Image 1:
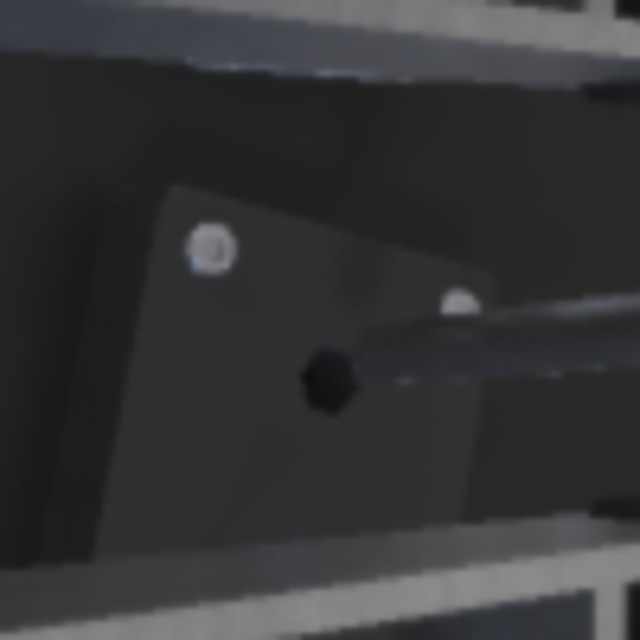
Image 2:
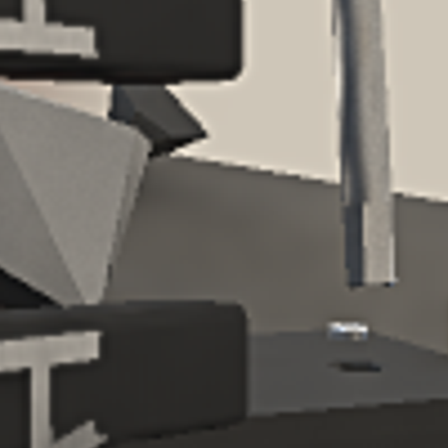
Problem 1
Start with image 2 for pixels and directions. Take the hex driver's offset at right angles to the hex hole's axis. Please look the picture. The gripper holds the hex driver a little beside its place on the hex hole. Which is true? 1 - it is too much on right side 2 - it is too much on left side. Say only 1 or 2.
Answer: 1
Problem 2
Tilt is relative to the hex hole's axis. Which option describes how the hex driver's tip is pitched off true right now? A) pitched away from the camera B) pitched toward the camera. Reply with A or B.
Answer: B
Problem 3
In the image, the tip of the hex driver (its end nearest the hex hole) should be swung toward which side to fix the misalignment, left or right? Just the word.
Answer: left
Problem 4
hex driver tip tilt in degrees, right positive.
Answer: 6
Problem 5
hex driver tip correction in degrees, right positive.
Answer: -6
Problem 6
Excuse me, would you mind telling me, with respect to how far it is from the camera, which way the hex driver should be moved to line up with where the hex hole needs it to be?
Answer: Nearer the camera
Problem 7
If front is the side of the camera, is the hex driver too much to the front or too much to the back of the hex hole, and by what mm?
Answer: Too much to the back, 2.9 mm.
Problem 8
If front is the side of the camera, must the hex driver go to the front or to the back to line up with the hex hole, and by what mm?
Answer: To the front, 2.9 mm.
